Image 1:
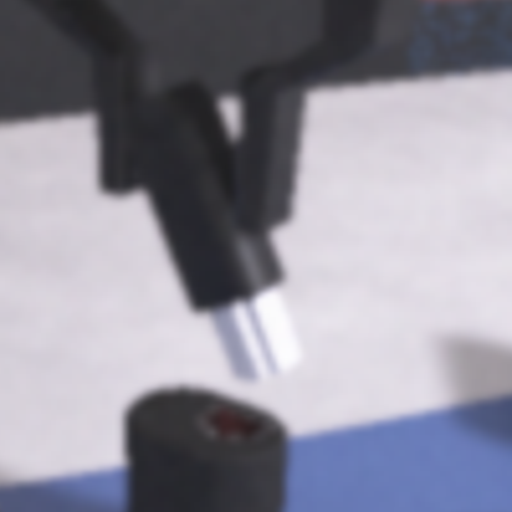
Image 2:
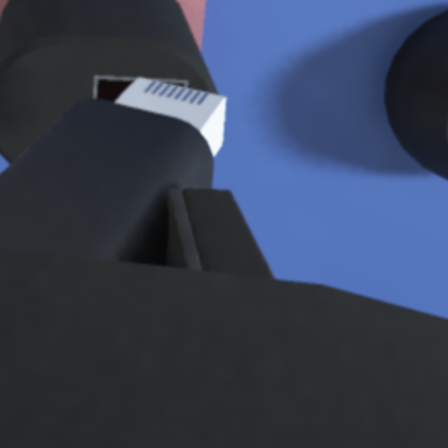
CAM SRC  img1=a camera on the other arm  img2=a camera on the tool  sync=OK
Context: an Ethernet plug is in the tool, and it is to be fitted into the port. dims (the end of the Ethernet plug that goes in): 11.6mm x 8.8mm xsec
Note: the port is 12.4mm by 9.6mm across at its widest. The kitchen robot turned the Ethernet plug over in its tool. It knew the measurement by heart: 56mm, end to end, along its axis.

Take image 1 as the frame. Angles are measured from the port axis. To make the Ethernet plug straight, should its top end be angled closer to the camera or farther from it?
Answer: It should be angled closer to the camera.
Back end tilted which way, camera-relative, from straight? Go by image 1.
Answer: Away from the camera.
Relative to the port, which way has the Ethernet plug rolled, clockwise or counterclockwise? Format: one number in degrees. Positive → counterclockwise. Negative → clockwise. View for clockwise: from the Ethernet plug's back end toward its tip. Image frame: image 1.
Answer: 1
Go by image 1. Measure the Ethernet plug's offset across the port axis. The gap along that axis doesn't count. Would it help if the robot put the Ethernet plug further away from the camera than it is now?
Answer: No
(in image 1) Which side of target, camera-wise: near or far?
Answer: Far.
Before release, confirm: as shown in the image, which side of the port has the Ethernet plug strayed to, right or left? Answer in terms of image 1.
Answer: Right
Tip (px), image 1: (267, 369)
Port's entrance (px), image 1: (234, 423)
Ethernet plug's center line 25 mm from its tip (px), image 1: (220, 248)
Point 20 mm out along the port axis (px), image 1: (238, 329)
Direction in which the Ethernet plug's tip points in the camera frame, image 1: [0.36, 0.93, 0.08]
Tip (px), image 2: (180, 109)
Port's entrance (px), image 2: (139, 104)
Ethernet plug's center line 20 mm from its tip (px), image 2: (120, 182)
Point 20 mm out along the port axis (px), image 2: (153, 174)
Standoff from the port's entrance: 11.1 mm
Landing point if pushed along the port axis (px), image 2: (169, 76)
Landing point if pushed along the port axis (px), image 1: (264, 420)
